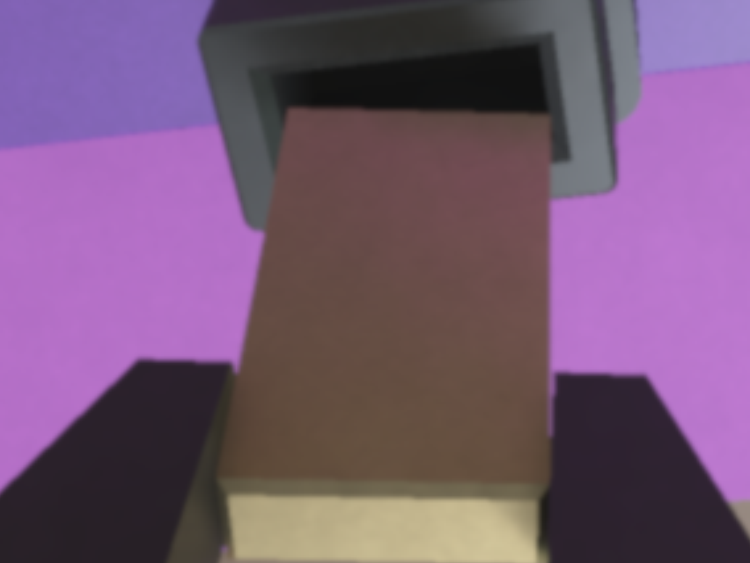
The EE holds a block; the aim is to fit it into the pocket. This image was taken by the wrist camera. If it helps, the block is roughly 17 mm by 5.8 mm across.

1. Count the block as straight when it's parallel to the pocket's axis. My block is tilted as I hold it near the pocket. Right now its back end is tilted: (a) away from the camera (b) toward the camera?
a
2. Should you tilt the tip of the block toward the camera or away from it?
away
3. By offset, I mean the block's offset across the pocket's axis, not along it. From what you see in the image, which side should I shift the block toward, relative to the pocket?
The left
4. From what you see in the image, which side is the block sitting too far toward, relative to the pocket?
The right
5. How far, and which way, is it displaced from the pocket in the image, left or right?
0.9 mm right
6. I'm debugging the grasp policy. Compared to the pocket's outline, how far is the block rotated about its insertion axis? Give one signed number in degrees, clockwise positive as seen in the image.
9.1°
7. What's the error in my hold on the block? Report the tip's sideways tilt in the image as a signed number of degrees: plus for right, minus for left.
-1.9°
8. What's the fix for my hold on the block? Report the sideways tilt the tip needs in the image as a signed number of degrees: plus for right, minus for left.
1.9°
